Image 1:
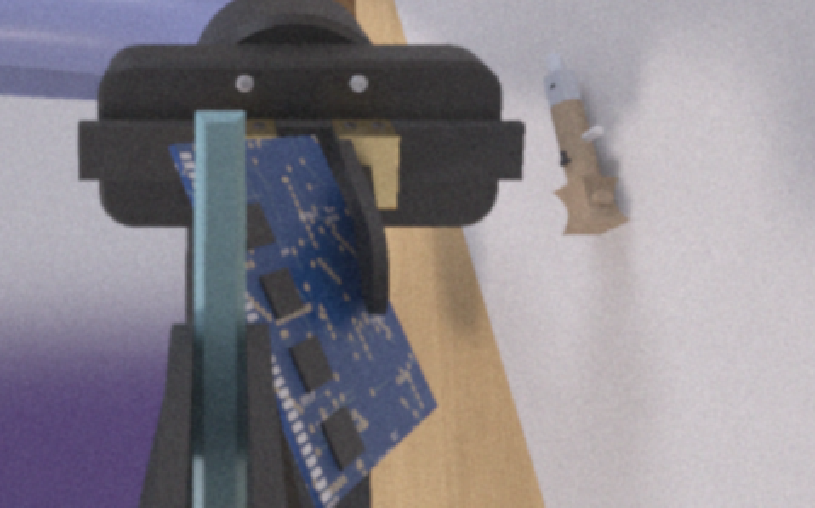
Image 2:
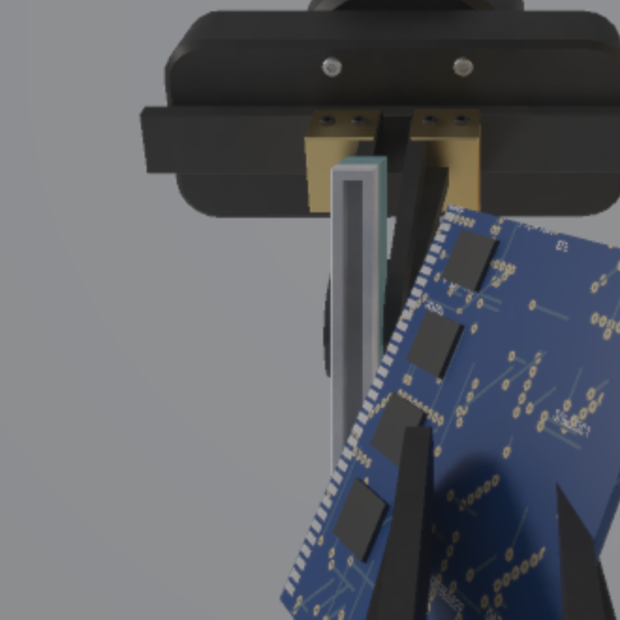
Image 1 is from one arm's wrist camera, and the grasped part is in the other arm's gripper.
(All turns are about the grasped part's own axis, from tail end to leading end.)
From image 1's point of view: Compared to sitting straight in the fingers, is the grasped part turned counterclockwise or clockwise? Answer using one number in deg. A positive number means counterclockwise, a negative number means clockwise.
26
